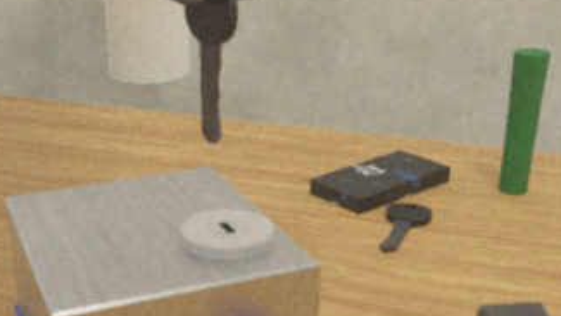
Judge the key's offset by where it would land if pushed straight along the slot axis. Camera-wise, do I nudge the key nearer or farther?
nearer
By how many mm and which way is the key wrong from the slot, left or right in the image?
4.5 mm left
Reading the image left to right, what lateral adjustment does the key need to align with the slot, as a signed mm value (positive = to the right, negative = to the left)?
+4.5 mm
